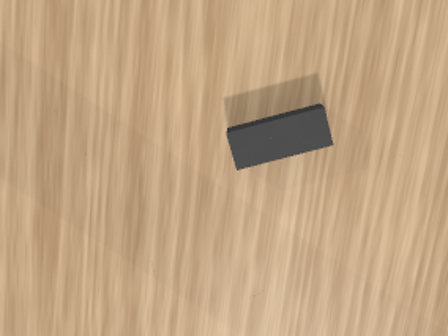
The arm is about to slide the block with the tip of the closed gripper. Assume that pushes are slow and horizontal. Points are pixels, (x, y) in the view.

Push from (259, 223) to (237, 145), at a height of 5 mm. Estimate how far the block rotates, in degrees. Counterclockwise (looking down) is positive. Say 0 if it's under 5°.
-26
